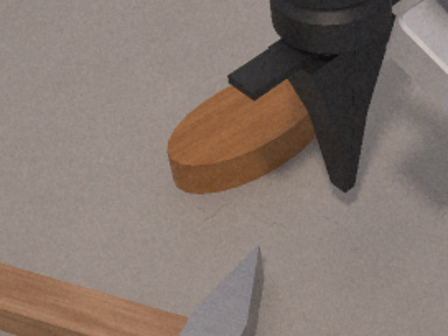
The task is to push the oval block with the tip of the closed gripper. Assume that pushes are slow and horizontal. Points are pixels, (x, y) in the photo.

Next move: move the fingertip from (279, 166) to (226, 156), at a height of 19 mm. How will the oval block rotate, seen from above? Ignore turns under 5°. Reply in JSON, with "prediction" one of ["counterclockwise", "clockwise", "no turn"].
{"prediction": "clockwise"}
